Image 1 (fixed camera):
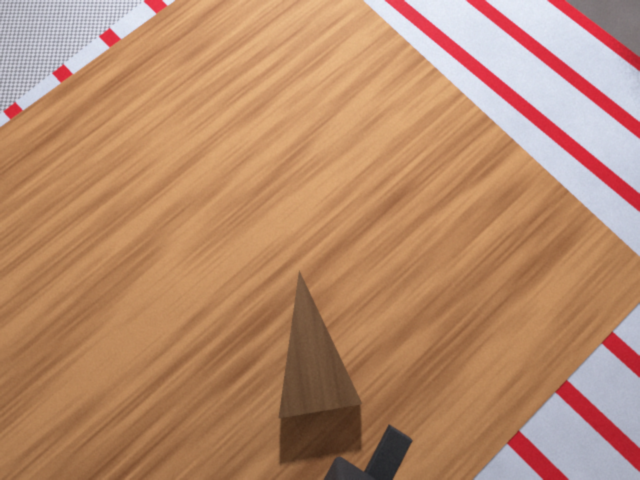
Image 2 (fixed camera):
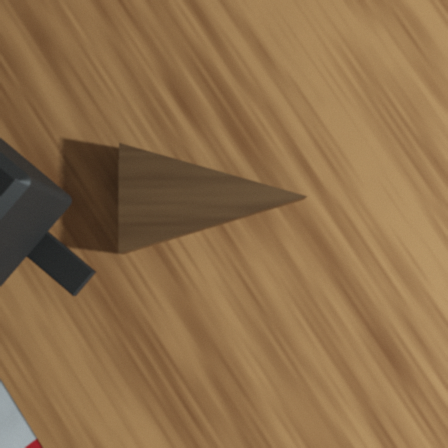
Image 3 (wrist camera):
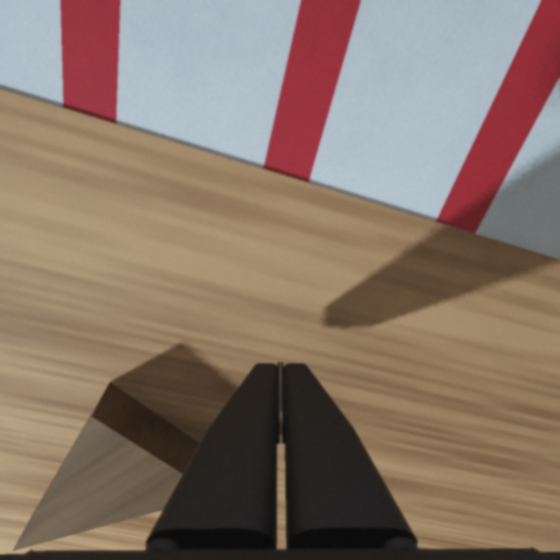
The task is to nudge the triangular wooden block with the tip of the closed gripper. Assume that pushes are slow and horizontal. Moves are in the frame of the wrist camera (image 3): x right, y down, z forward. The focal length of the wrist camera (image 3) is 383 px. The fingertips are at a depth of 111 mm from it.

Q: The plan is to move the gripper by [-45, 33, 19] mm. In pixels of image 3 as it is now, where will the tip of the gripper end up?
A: [147, 456]

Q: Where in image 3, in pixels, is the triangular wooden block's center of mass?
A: [110, 475]

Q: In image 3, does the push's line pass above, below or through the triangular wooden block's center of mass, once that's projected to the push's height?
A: Through it

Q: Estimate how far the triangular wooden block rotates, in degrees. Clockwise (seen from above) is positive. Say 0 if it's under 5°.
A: 0

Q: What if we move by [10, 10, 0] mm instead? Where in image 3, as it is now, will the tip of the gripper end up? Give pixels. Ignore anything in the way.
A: [314, 406]

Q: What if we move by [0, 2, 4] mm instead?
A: [280, 374]
